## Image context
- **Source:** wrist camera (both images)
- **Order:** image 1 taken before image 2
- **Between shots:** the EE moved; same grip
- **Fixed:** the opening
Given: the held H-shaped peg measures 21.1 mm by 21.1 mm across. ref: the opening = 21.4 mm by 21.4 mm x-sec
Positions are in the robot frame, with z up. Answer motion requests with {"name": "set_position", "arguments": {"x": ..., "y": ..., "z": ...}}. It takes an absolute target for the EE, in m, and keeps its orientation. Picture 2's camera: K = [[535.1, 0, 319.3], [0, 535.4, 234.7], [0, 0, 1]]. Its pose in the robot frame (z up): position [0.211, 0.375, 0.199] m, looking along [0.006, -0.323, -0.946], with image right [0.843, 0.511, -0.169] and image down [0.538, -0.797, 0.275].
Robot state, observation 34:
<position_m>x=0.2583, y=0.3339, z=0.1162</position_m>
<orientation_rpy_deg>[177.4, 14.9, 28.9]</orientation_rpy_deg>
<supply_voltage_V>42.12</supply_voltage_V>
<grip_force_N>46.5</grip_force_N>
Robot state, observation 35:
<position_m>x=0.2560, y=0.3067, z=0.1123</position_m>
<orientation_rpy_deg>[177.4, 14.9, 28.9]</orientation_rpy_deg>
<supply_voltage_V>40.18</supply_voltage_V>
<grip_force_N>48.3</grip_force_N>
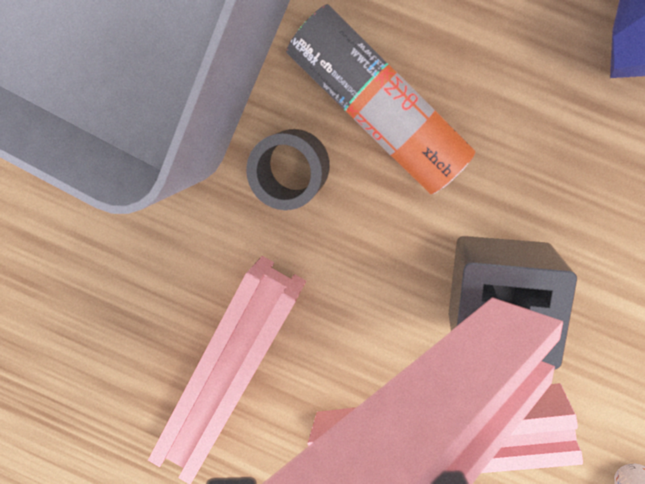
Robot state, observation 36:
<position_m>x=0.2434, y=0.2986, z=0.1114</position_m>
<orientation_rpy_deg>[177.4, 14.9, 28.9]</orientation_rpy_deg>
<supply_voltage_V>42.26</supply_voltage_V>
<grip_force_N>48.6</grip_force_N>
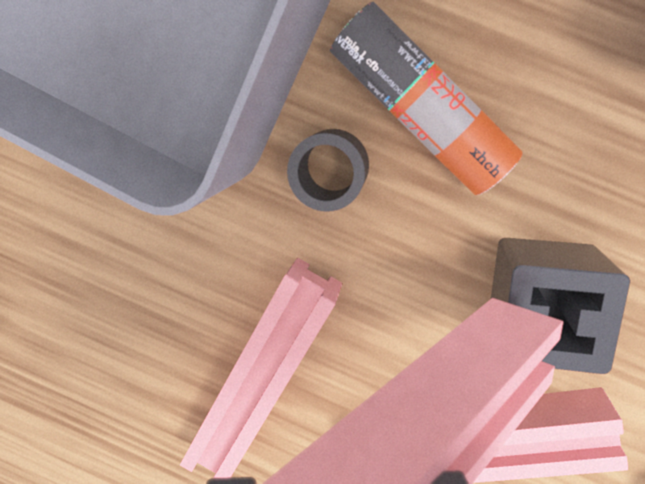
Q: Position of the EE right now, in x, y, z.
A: x=0.2434, y=0.2986, z=0.1114
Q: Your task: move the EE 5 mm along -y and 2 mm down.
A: {"name": "set_position", "arguments": {"x": 0.2434, "y": 0.2936, "z": 0.1094}}
